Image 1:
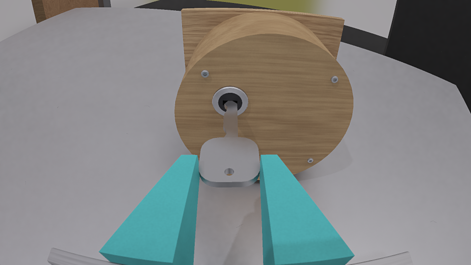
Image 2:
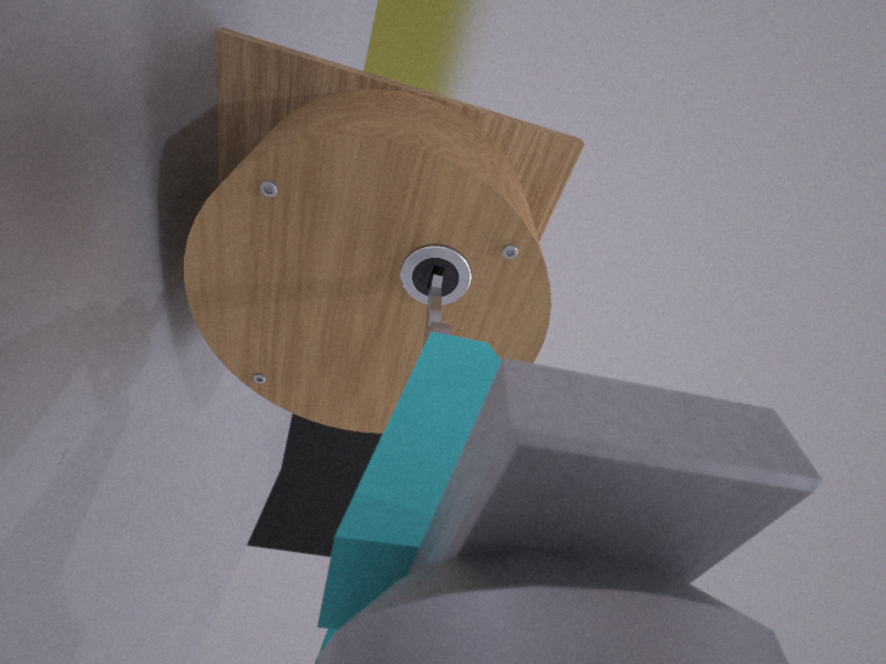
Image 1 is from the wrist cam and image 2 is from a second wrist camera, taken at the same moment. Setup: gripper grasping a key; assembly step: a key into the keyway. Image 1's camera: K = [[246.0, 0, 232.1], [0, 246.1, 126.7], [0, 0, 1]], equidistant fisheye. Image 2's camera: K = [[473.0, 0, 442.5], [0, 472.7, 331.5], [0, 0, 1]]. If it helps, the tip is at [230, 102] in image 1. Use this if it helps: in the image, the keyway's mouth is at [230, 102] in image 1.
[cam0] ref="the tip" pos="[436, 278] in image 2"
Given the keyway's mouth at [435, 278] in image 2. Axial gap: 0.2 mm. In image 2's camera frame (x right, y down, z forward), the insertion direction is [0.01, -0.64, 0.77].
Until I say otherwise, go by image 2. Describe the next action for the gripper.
Roll the key 2° clockwise, as seen from its tail end. Then guide it straight in.
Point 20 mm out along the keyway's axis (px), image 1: [229, 124]
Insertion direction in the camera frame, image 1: [0.01, -0.64, 0.77]
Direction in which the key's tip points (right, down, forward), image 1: [0.00, -0.65, 0.76]
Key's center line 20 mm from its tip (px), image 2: [432, 320]
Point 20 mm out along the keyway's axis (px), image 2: [433, 319]
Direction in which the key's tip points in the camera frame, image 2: [0.03, -0.64, 0.76]
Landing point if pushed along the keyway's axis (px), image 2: [436, 278]
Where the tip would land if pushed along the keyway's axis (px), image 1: [230, 102]
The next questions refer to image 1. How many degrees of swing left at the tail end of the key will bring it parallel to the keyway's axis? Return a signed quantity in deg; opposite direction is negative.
+1
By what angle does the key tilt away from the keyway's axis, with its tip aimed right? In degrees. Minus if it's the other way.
-1
